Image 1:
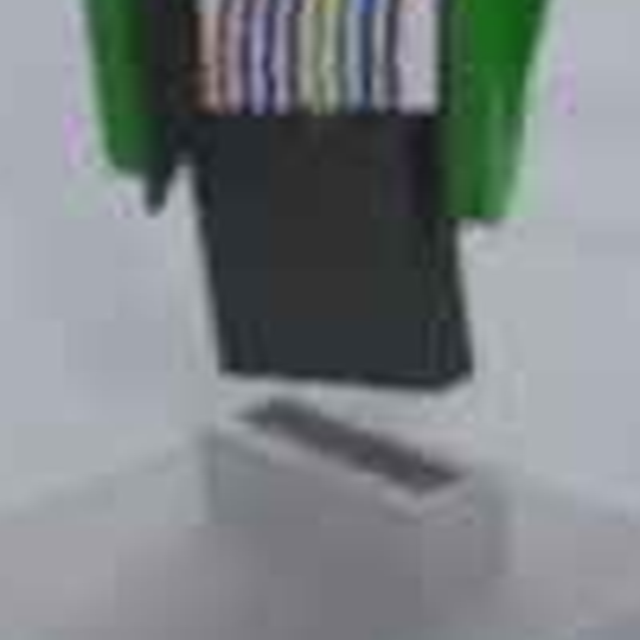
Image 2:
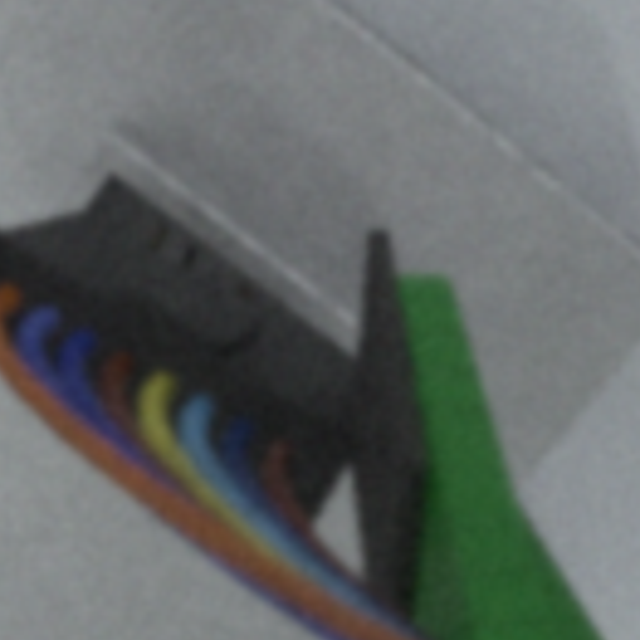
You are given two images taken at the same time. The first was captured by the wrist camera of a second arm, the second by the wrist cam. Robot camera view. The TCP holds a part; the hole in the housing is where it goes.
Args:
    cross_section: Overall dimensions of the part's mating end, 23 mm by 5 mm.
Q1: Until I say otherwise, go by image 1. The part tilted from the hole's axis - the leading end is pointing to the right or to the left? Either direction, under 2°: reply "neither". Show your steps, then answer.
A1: Leading end at (346, 378)
20 mm back along its center line: (310, 134)
If it were straight, that would be at (336, 140)
The difference has a component of 25.3 px to the left
At about 12.71 px/mm, that's 25.3 / 12.71 = 2.0 mm
Its back end leans asin(2.0 / 20) = 6° that way, so its leading end points to the right
So: right

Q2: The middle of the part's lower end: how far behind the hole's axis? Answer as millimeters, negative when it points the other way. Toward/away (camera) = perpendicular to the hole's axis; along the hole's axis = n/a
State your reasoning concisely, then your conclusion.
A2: Image 1: leading end at (346, 378), hole at (349, 445)
Image 2: leading end at (217, 326), hole at (224, 307)
Let g be the gap along the axis, d the offset away from image 1's camera, and s the offset to the right in image 1
s ≈ 0.0 mm
In image 1 it looks 5.4 mm out along the axis: 0.92 g + 0.38 d = 5.4
In image 2 it looks 1.3 mm out along the axis: 0.22 g - 0.85 d - 0.48 s = 1.3
Solving: g = 5.9 mm, d = 0.0 mm
So: 0.0

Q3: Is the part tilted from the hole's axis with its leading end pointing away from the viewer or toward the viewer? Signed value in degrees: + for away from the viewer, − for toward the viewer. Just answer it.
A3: -7

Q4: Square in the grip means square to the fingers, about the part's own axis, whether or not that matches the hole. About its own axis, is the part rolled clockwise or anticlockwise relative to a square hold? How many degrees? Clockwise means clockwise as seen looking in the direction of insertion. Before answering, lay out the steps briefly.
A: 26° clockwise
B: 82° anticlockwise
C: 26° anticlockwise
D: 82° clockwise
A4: Across its leading end, its midline runs from (240, 369) to (457, 387)
Square in the fingers, that would run from (210, 387) to (484, 368)
So it's rolled about 26° clockwise
So: A

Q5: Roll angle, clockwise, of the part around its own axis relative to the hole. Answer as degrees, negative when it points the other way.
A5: -10
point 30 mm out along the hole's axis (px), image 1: (334, 89)
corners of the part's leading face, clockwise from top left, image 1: (220, 378), (259, 361), (476, 378), (438, 396)
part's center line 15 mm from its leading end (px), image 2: (168, 357)
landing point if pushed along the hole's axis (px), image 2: (223, 307)
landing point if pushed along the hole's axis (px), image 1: (349, 445)
